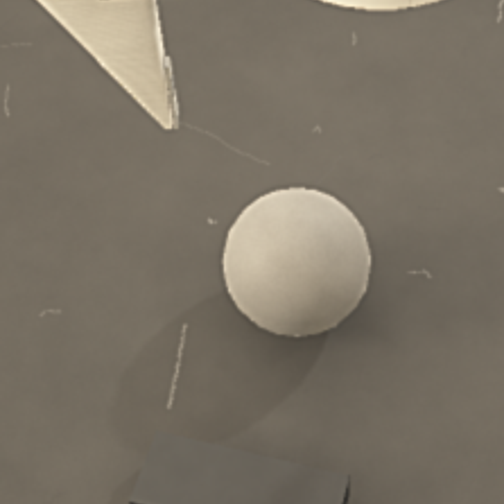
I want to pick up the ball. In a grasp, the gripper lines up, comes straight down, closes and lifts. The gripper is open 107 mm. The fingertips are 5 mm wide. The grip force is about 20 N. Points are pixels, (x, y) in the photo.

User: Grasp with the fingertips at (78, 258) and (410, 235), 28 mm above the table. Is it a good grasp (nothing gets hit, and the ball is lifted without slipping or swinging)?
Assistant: Yes
